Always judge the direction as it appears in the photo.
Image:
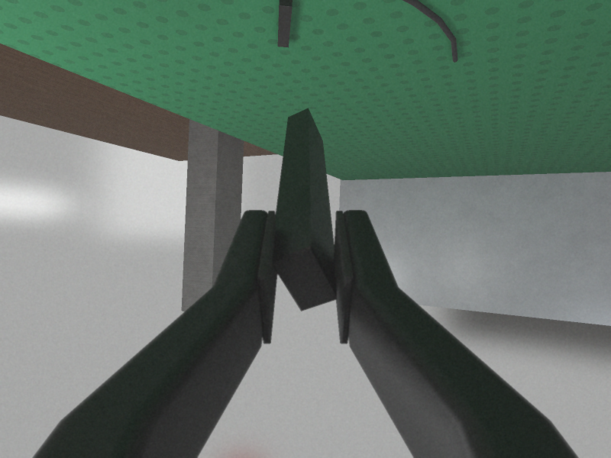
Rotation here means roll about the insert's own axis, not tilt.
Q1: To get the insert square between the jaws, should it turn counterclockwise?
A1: No
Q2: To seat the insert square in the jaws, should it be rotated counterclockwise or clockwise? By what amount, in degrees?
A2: 24.4° clockwise
